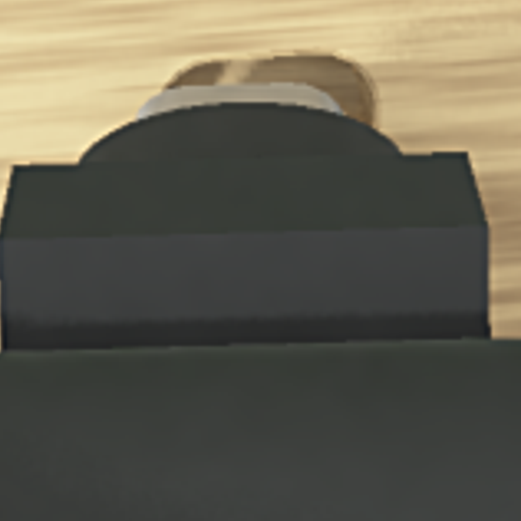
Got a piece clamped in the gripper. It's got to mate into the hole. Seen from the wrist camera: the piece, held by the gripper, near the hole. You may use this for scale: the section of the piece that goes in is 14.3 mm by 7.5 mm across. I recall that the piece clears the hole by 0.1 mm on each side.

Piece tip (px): (239, 136)
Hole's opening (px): (268, 116)
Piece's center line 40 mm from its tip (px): (247, 421)
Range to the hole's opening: 17.0 cm
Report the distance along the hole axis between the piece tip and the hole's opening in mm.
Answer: Hard to tell when looking along the axis: about 3 to 21 mm. A look from the side would settle it.
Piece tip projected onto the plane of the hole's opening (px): (230, 123)
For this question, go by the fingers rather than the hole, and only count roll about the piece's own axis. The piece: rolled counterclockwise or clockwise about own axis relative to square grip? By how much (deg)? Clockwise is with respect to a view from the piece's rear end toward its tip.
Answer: 0 degrees
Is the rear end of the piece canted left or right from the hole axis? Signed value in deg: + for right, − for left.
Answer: -6
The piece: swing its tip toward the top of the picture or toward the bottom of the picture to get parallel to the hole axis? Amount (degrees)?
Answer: Down, 10 degrees
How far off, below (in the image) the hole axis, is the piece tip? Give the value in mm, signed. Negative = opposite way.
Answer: +0.5
